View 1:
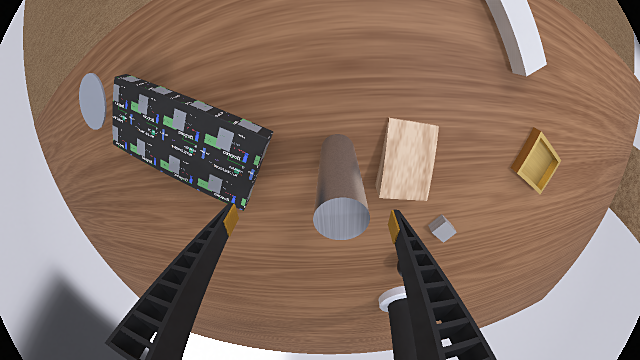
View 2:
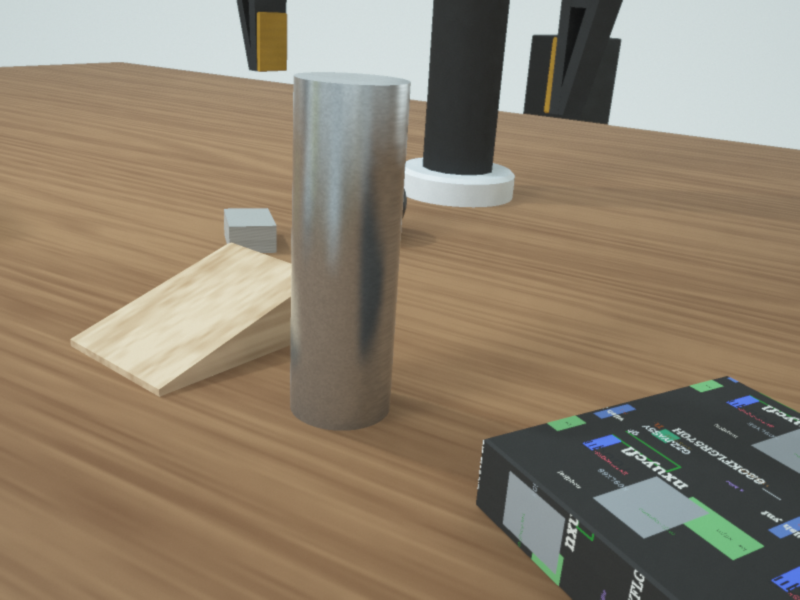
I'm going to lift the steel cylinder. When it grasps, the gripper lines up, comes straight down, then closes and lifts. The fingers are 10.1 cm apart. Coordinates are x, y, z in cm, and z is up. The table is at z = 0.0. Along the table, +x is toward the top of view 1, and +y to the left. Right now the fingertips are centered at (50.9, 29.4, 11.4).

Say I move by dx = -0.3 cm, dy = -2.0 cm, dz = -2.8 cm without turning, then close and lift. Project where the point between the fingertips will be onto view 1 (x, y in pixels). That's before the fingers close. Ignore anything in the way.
(340, 194)

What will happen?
It's held firmly, and lifts cleanly.

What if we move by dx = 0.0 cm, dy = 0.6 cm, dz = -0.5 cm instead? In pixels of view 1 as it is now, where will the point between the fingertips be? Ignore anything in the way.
(303, 210)

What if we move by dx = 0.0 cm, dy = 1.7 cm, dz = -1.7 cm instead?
(289, 199)

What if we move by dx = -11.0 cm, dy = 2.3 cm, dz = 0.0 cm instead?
(291, 296)

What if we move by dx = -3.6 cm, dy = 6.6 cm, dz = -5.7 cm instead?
(250, 202)
